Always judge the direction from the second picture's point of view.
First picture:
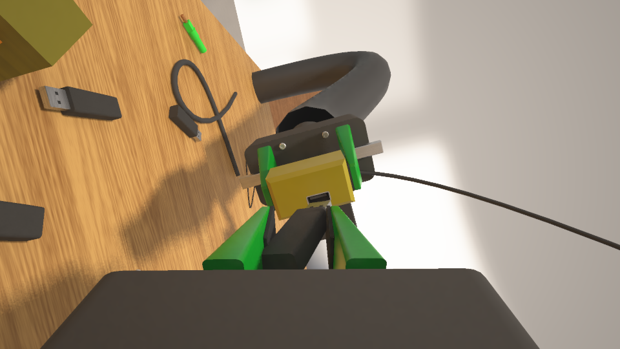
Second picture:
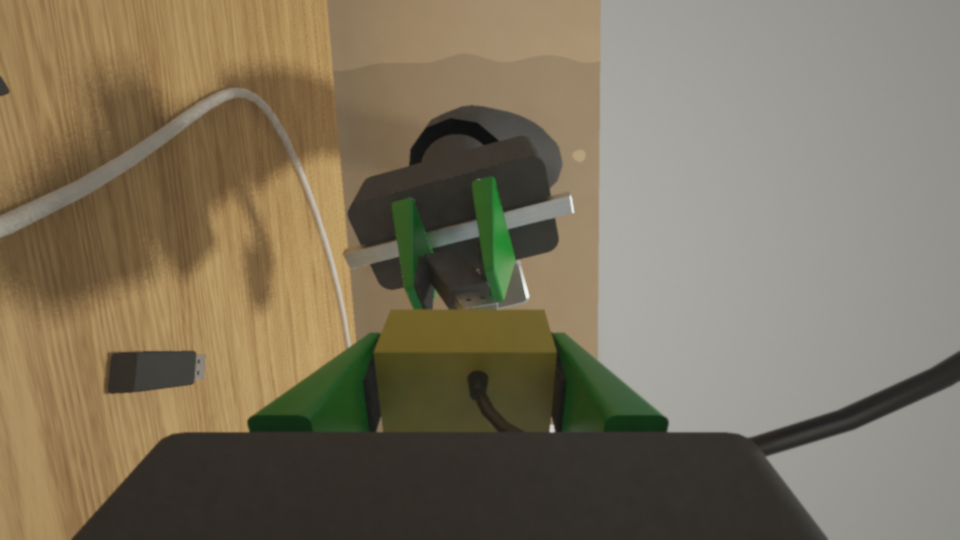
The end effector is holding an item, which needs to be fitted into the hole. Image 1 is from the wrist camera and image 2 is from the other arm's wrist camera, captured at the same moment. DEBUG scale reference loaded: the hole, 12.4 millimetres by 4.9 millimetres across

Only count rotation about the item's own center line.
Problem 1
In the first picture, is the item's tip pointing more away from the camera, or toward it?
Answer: away

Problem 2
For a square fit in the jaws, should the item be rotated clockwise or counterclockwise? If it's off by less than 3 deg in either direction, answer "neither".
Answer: counterclockwise
